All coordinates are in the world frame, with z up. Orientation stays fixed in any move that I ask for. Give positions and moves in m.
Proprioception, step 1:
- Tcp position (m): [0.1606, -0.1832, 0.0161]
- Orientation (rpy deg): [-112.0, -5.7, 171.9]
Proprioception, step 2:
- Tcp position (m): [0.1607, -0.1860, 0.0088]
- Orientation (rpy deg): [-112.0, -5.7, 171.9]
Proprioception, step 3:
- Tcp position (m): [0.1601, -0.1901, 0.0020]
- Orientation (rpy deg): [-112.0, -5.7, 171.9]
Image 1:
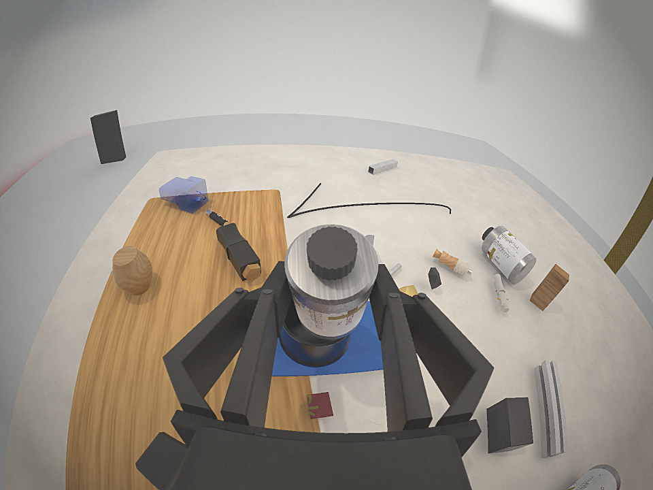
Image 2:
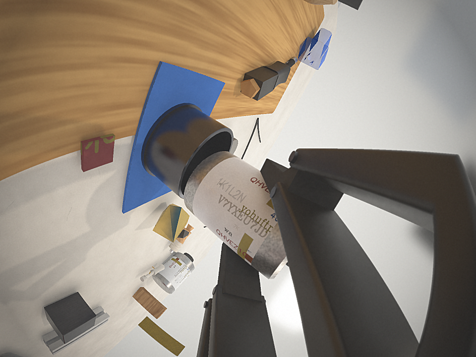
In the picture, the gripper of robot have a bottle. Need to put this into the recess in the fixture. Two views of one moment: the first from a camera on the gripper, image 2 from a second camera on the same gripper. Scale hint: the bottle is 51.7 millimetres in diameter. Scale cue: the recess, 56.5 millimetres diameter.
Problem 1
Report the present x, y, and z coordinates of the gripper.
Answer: [0.1601, -0.1901, 0.0020]
